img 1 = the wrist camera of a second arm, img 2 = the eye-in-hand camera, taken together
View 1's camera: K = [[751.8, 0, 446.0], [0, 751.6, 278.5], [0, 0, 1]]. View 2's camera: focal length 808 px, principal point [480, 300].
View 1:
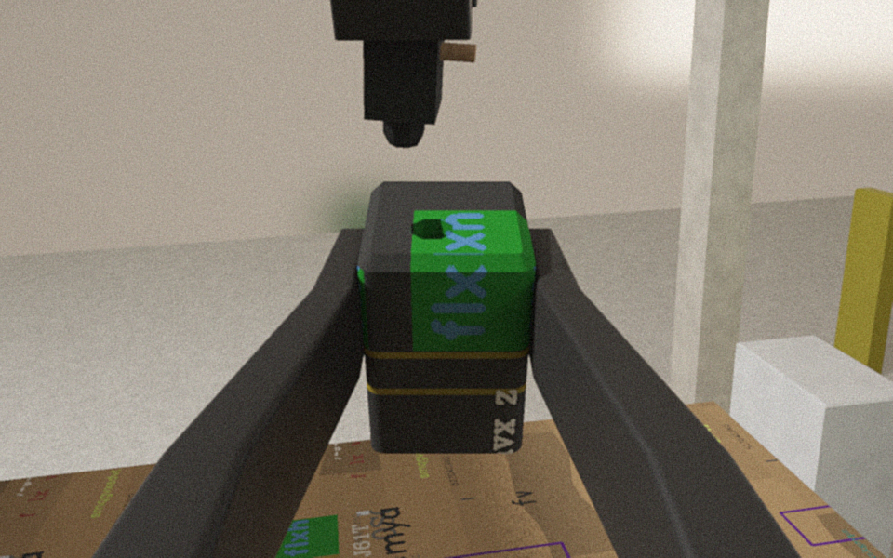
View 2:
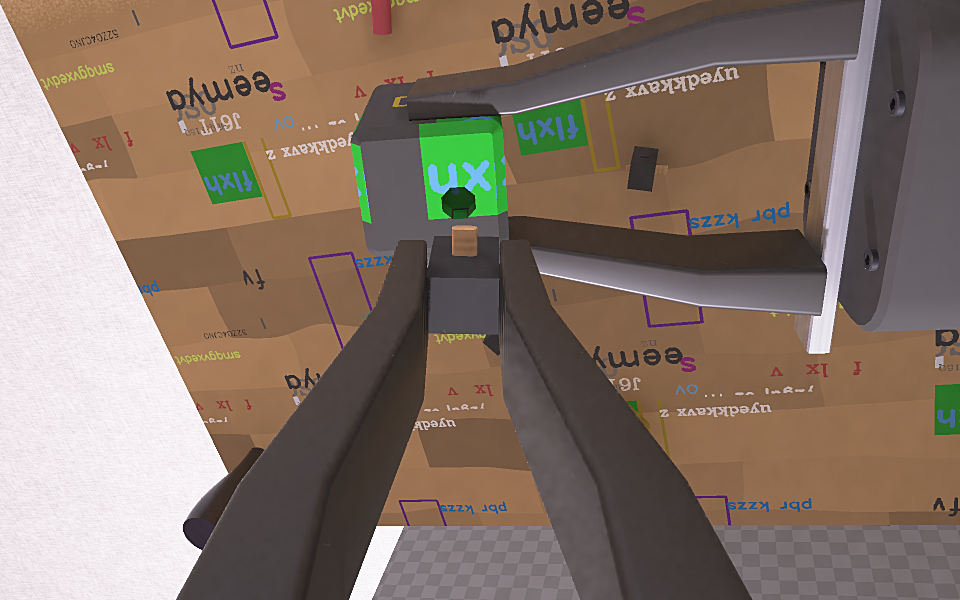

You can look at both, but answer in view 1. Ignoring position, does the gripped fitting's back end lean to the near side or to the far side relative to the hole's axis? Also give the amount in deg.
far side, 1°

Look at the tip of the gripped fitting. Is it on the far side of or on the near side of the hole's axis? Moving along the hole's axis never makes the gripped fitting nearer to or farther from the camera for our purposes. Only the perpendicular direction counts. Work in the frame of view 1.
near side

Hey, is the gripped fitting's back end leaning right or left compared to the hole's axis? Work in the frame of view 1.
right

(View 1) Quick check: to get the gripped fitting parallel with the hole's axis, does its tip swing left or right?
right

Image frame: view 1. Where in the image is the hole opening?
[431, 229]

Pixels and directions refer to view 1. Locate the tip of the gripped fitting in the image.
[403, 142]

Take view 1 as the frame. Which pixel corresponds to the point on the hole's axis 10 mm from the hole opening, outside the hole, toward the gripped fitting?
[431, 178]

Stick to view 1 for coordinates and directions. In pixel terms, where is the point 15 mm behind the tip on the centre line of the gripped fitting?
[405, 52]

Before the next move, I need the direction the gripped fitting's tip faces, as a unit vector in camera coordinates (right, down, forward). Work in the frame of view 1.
[-0.05, 0.86, 0.52]

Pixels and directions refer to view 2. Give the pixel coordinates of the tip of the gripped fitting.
[467, 251]

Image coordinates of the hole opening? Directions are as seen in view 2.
[458, 203]

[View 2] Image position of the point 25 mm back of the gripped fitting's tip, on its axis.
[463, 301]

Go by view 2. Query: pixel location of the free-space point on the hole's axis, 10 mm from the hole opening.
[457, 219]

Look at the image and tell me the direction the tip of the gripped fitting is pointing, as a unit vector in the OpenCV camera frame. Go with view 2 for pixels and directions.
[0.02, -0.42, 0.91]

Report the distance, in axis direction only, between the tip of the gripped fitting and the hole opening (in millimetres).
17.4 mm

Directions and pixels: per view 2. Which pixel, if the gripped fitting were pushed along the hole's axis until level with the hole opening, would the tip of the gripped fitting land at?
[468, 221]

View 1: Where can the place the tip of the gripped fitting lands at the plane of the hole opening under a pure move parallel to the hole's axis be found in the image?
[406, 233]

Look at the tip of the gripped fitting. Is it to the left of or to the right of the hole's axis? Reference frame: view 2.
right

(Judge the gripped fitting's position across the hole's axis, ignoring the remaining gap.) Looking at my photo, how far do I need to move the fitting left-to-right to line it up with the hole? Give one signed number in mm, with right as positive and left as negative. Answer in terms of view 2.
-2.3 mm

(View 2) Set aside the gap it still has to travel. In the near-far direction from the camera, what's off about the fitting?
It's too far from the camera.

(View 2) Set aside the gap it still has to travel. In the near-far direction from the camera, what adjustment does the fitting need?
Move it nearer the camera.
